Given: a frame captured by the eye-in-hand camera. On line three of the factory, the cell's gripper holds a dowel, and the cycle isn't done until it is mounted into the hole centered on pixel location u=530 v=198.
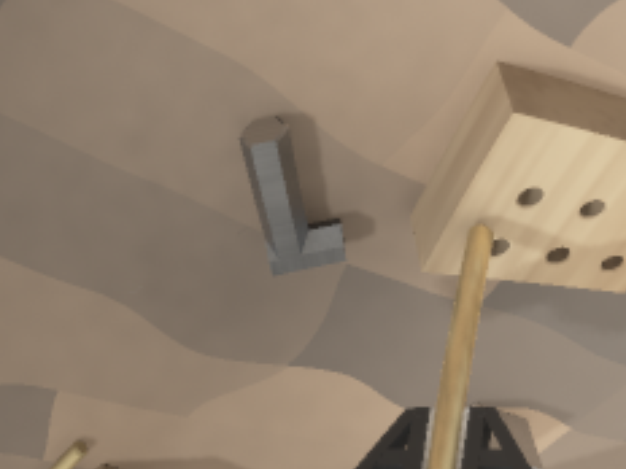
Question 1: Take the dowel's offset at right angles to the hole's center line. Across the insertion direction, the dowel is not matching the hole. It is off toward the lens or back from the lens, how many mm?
Back from the lens, 2.0 mm.
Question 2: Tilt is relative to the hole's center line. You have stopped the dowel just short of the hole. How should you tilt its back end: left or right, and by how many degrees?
Right, 22°
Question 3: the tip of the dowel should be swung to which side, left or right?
left
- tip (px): (481, 229)
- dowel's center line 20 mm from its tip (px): (464, 318)
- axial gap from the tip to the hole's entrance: 1.9 mm
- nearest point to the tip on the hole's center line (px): (533, 205)
